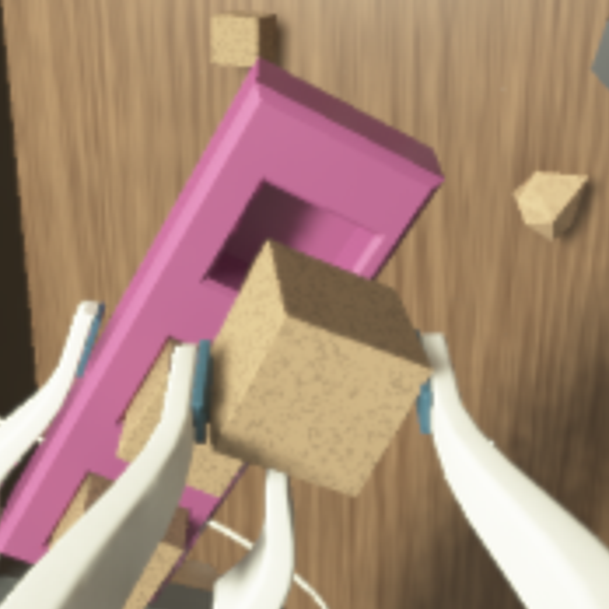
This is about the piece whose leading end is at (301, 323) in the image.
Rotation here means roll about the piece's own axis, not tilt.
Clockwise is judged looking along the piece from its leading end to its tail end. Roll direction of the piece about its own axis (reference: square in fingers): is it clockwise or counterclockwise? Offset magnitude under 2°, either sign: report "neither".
counterclockwise
